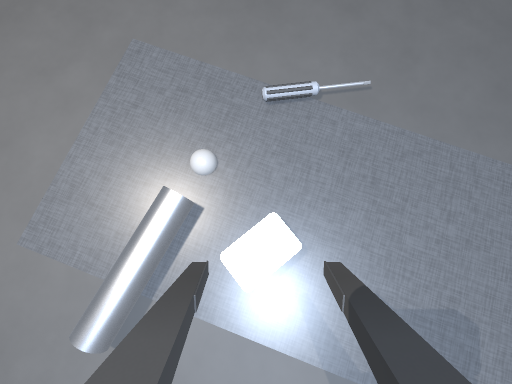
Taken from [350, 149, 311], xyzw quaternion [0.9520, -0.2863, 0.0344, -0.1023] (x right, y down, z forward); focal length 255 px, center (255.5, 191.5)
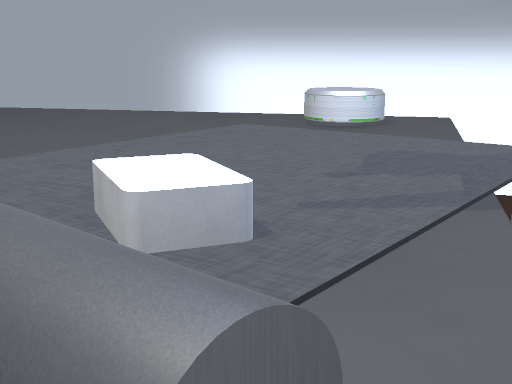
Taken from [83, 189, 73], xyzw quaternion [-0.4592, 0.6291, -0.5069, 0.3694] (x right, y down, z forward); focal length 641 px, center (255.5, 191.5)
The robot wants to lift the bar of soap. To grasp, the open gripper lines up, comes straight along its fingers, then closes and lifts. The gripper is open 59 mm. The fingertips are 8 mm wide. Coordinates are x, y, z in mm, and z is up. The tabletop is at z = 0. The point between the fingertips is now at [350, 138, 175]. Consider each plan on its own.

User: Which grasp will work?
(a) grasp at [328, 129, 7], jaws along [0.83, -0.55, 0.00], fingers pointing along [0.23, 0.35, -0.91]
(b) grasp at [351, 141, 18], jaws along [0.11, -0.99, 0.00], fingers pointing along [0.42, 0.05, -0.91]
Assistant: (b)
